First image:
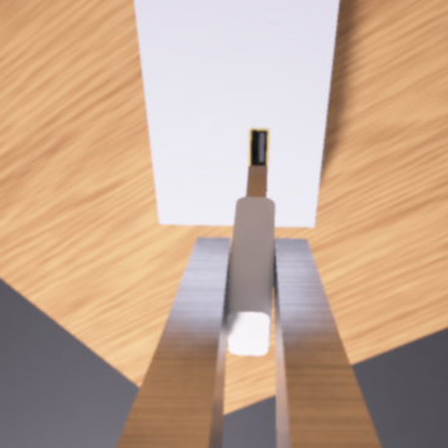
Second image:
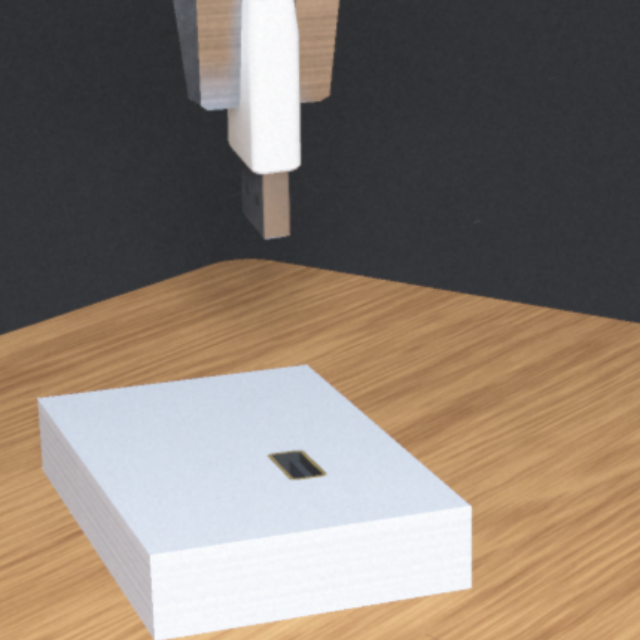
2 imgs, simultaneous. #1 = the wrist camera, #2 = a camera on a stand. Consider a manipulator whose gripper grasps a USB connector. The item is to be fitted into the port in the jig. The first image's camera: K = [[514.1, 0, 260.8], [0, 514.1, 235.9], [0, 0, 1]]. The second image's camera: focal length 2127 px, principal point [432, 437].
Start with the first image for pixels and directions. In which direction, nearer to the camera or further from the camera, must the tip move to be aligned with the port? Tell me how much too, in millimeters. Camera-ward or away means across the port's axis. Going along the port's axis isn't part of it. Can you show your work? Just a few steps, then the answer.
The first image: tip at [257, 185], port at [258, 148]
The second image: tip at [265, 224], port at [296, 465]
Let g be the gap along the axis, d the offset away from the first image's camera, and s the offset to the right in the first image
s ≈ -0.3 mm
In the first image it looks 8.4 mm out along the axis: 0.46 g + 0.89 d = 8.4
In the second image it looks 40.0 mm out along the axis: 0.94 g - 0.32 d + 0.11 s = 40.0
Solving: g = 38.9 mm, d = -10.7 mm
So: further, 10.7 mm
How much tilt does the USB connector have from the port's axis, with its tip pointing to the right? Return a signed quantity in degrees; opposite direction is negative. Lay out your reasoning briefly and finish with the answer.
Tip at [257, 185]
30 mm back along its center line: [251, 289]
If it were straight, that would be at [257, 271]
The difference has a component of 6.6 px to the left
At about 5.32 px/mm, that's 6.6 / 5.32 = 1.2 mm
Its back end leans asin(1.2 / 30) = 2° that way, so its tip points to the right
So: 2
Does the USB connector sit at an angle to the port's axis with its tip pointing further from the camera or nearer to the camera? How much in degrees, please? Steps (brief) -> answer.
If it were straight, the USB connector would be seen about 32° from end-on
It's seen about 41° from end-on
Its back end leans 41 - 32 = 9° further from the camera, so its tip points nearer to the camera
So: nearer, 9°
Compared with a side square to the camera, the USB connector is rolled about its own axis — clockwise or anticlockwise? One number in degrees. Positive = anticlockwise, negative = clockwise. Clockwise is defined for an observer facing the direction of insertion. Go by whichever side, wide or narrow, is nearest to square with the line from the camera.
2
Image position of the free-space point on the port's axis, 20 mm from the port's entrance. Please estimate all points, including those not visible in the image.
[258, 183]
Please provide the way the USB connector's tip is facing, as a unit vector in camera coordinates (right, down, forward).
[0.04, -0.73, 0.69]
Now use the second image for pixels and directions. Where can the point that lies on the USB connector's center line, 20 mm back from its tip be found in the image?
[263, 109]
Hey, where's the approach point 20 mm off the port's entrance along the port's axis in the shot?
[293, 350]
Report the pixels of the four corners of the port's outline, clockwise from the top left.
[270, 455], [299, 451], [323, 475], [294, 479]
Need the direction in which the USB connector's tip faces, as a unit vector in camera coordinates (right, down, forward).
[-0.02, 0.87, 0.48]
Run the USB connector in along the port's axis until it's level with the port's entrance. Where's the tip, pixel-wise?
[273, 445]
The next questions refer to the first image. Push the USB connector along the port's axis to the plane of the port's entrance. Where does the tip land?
[257, 115]
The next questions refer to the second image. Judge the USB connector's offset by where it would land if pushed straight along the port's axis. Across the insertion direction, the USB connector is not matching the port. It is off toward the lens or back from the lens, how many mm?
Back from the lens, 10.2 mm.
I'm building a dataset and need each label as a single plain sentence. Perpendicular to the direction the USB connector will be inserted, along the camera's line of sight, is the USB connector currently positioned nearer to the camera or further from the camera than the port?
It is positioned further from the camera.
